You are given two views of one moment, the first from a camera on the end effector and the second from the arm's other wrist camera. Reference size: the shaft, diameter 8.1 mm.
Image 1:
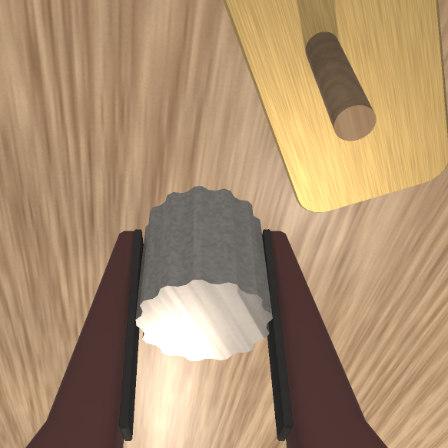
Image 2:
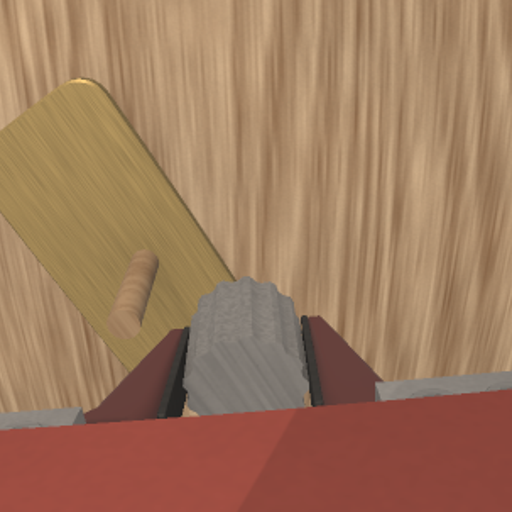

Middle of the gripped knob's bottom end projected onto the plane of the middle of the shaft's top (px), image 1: [201, 161]
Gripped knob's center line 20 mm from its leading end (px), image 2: [246, 389]
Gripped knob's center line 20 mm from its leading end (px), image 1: [203, 323]
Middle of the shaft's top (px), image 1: [354, 123]
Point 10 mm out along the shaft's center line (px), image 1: [367, 153]
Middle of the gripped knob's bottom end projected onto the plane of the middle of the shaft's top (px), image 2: [245, 276]
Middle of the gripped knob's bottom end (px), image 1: [203, 230]
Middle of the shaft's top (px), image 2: [123, 324]
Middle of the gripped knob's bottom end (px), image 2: [245, 325]
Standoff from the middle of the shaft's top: 21 mm
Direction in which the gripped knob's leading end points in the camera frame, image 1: [0.01, -0.69, 0.72]
